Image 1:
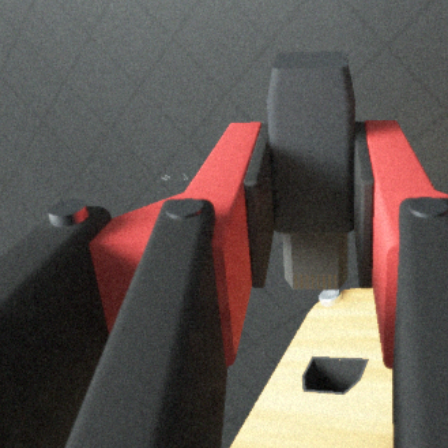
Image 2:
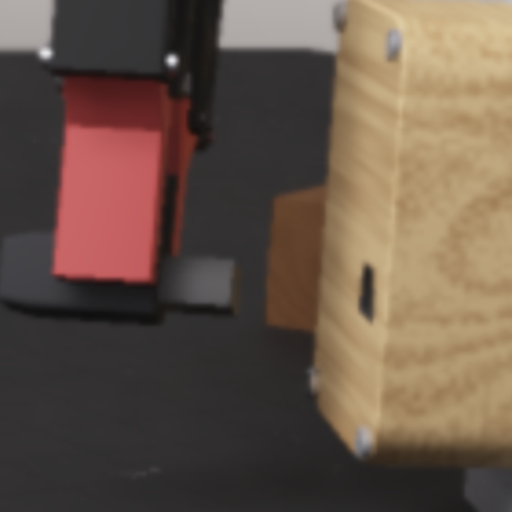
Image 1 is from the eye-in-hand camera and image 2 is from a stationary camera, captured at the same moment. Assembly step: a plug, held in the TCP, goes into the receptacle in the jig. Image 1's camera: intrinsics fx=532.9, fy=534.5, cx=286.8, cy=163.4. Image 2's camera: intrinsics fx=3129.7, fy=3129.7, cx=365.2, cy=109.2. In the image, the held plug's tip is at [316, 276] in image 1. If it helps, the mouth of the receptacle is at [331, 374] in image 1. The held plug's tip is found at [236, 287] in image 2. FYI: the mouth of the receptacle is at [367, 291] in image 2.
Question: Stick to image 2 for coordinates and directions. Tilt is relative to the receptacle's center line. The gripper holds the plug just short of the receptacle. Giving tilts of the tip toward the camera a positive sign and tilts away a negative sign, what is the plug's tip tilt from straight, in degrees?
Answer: +17°
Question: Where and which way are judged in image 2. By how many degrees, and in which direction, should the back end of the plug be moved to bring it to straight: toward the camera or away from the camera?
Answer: 17°, toward the camera
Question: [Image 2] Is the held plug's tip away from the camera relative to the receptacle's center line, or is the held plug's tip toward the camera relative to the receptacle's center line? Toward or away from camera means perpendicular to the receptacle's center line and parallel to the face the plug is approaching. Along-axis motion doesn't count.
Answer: away
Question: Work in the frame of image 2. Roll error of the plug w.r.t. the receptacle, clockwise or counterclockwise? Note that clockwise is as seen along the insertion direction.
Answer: counterclockwise
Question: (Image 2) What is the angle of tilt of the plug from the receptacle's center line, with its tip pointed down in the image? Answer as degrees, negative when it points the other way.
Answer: 1
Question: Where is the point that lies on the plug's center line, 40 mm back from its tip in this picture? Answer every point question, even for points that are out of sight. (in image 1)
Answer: [311, 96]
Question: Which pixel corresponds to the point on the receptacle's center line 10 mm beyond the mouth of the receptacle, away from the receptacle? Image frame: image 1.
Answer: [318, 340]
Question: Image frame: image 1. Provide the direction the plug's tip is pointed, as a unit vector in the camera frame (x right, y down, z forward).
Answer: [0.04, 0.91, 0.40]
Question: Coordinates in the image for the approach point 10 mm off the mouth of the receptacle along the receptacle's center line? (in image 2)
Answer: [319, 290]
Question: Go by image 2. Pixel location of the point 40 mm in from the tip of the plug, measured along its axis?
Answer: [40, 275]
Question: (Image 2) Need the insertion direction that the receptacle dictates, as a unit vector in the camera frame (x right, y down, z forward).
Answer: [0.98, 0.05, 0.21]
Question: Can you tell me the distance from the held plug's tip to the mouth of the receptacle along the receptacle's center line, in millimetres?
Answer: 26 mm
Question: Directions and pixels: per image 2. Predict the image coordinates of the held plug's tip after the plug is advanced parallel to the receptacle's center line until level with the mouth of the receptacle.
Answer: [363, 292]
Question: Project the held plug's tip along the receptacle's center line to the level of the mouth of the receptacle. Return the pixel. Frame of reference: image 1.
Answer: [350, 372]
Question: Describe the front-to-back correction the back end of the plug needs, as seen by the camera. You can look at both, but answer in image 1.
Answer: Leaning away from the camera
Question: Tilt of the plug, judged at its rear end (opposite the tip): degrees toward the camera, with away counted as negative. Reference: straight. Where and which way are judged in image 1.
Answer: 8°
